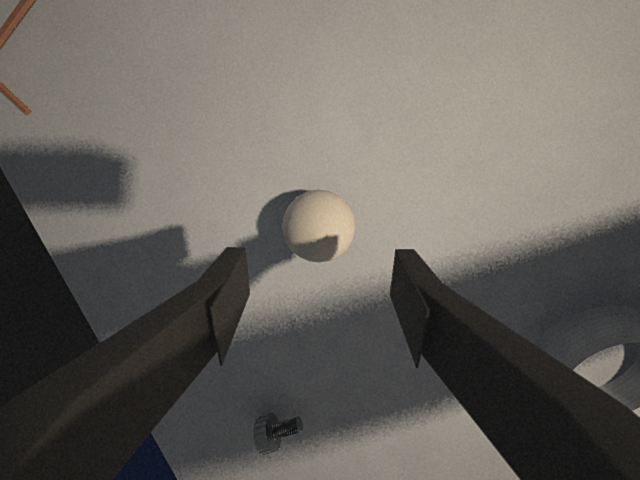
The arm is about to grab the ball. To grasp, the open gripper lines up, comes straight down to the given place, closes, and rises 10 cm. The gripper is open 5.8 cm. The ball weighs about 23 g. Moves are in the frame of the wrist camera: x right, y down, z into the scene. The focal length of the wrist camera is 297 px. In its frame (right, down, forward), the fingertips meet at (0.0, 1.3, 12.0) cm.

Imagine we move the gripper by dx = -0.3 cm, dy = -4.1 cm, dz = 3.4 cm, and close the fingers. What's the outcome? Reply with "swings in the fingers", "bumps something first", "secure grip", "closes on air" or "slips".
slips

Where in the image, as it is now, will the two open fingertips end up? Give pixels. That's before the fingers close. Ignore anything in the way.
(258, 185) and (370, 186)
